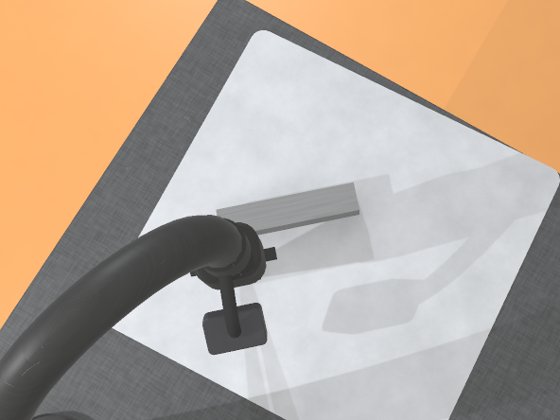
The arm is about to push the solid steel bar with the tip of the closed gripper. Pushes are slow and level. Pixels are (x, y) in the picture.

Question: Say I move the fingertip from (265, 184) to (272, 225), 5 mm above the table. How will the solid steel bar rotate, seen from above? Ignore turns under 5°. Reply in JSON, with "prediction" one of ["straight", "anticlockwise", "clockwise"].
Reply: {"prediction": "anticlockwise"}
